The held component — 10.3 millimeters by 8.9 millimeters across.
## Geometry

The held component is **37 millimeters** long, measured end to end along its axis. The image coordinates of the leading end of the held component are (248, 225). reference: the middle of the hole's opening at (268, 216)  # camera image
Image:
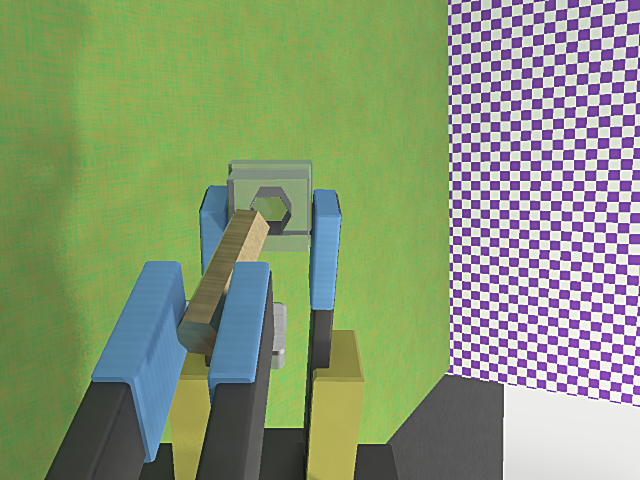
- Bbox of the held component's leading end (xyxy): [229, 209, 268, 240]
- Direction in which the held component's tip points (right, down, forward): [0.16, -0.61, 0.78]
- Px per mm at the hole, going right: 3.8
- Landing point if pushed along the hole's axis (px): (252, 212)
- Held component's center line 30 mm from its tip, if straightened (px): (237, 262)
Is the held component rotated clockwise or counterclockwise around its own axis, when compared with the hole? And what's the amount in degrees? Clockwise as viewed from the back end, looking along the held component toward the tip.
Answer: Clockwise, 1°
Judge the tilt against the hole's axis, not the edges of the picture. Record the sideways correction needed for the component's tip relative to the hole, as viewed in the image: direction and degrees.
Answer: Left, 12°
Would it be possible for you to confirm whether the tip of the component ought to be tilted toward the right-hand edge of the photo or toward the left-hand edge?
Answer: It ought to be tilted toward the left-hand edge.
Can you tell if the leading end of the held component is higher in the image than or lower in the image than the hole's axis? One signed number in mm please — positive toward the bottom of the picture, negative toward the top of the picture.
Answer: -1.2
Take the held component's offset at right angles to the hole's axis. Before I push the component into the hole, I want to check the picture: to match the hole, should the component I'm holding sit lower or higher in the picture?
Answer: lower
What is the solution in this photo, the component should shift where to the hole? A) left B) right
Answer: B
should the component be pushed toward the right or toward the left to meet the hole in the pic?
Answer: toward the right
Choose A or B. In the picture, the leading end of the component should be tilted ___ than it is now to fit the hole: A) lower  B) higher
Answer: A
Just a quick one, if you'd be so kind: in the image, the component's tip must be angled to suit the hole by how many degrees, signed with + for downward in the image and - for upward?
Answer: +23°
